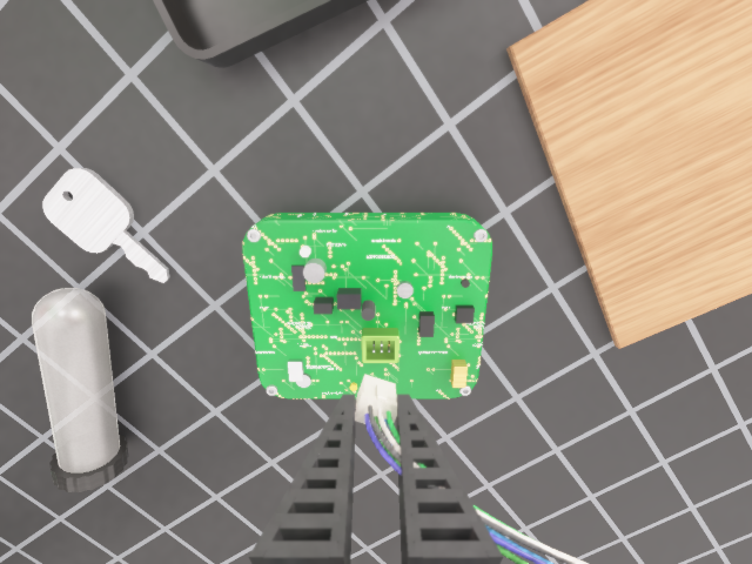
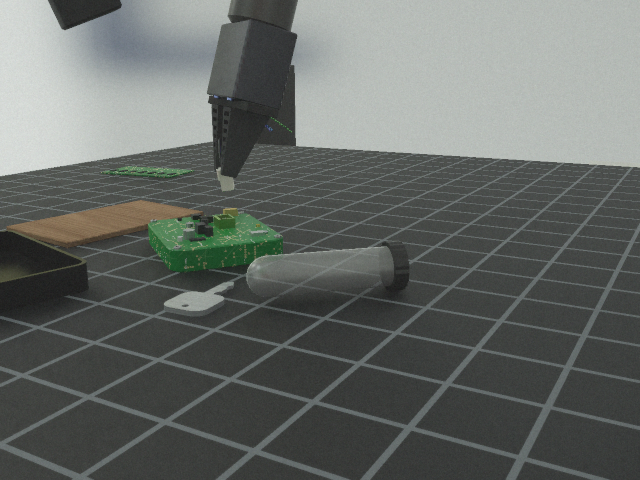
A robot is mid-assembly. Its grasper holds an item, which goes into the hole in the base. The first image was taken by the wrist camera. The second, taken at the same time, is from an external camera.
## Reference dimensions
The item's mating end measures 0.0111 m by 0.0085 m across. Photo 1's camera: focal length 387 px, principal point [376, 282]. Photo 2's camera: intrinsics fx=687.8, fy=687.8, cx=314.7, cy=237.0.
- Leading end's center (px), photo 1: [376, 389]
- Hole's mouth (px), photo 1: [380, 350]
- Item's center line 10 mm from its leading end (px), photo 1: [376, 404]
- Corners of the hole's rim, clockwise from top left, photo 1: [365, 340], [395, 340], [394, 359], [366, 359]
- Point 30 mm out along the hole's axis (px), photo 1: [381, 399]
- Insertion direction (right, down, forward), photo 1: [0.00, -0.36, 0.93]
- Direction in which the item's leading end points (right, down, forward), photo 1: [0.00, -0.21, 0.98]
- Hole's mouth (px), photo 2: [224, 216]
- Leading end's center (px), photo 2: [228, 189]
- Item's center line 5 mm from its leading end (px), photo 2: [227, 182]
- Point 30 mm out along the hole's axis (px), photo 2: [222, 175]
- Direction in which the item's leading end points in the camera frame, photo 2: [0.15, 0.94, 0.30]
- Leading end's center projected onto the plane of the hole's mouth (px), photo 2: [229, 216]
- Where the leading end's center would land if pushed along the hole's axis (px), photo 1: [376, 357]

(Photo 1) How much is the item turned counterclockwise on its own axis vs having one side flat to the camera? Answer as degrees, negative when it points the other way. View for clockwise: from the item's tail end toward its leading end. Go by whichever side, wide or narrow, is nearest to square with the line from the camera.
-19.7

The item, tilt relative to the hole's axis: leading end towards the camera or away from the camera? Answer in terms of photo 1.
Away

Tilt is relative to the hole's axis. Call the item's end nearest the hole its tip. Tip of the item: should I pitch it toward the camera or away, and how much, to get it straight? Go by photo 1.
Toward, 8.8°

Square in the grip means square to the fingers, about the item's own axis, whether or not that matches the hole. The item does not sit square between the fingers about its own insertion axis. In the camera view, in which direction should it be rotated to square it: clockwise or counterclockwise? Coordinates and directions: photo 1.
Counterclockwise

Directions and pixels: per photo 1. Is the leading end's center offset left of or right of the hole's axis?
Left

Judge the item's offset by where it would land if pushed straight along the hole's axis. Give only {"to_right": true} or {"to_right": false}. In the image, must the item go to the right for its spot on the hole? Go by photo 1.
{"to_right": true}

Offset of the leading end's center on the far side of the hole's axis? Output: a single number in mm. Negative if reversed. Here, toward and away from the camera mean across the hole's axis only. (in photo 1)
3.3

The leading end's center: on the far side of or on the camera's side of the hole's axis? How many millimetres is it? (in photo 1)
3.3 mm to the far side

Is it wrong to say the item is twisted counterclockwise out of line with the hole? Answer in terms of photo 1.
Yes

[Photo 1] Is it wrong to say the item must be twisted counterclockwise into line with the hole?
No

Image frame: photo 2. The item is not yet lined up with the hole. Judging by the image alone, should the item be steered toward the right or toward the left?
Toward the left
